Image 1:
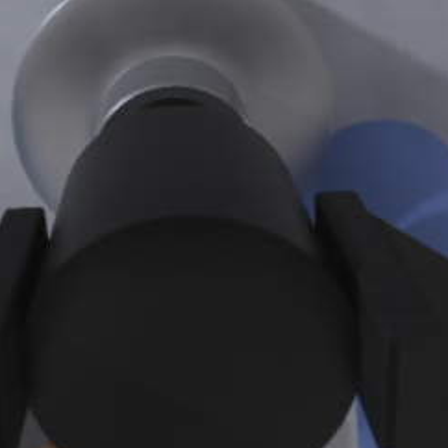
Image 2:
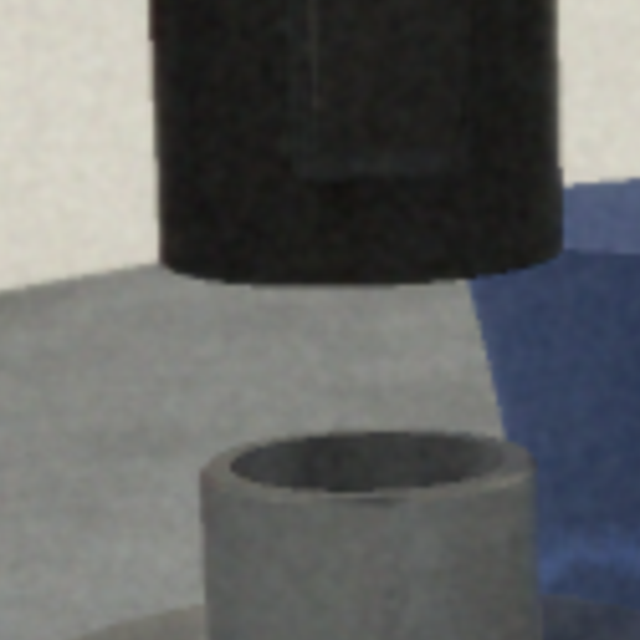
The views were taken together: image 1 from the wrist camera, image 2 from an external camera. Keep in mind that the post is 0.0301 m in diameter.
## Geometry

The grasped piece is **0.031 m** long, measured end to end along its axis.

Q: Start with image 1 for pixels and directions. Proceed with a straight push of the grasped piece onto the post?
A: Yes. It's lined up and straight, so slide it straight on.

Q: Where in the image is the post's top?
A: (174, 163)

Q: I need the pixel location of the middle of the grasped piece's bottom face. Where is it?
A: (178, 216)

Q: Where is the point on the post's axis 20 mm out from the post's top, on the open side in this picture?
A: (178, 221)

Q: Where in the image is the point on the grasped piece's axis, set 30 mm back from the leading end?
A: (189, 361)

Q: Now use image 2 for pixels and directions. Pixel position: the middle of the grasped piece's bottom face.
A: (361, 255)

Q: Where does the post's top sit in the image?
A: (368, 461)

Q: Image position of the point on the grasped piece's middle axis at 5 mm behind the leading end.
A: (359, 199)

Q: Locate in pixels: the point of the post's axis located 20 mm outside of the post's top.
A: (360, 239)

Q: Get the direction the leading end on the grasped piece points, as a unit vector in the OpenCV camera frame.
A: [0.04, 0.99, 0.16]

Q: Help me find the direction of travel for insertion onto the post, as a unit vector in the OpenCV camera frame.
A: [0.04, 0.99, 0.16]

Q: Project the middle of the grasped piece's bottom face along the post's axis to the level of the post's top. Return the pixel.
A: (368, 461)

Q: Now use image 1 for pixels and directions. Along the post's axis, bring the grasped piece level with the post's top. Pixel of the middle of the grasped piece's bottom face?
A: (175, 163)
